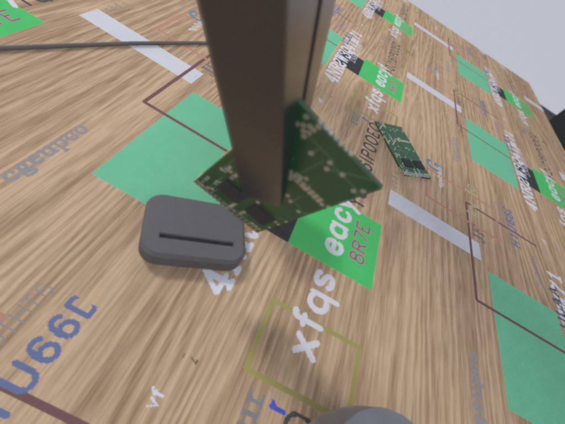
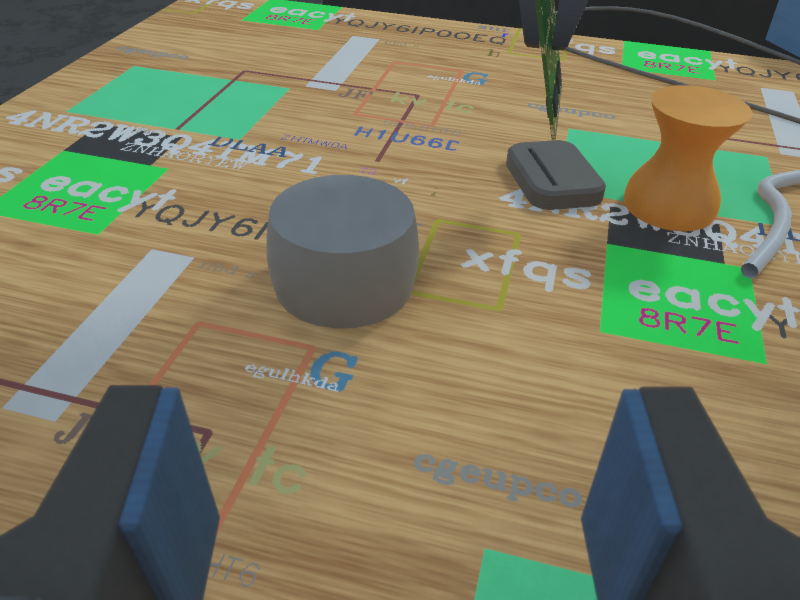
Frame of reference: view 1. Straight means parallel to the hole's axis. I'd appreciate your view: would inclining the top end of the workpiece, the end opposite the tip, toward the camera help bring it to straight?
No
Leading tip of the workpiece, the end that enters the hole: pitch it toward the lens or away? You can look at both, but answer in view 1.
Toward the lens
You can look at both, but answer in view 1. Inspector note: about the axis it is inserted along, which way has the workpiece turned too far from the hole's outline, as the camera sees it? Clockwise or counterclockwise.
clockwise
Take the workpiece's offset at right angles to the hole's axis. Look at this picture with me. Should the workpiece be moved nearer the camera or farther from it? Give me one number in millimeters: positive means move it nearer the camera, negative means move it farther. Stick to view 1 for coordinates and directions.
+1.9 mm
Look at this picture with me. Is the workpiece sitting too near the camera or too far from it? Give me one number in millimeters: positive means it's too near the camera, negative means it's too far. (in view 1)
-1.9 mm
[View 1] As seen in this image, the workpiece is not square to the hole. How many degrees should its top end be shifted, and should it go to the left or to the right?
16 degrees, to the left
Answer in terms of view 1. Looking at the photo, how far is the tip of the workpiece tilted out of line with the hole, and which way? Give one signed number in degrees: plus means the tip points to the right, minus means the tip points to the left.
-16°
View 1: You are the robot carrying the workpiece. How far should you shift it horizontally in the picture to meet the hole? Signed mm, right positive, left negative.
-5.3 mm
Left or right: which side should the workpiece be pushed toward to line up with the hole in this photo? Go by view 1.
left
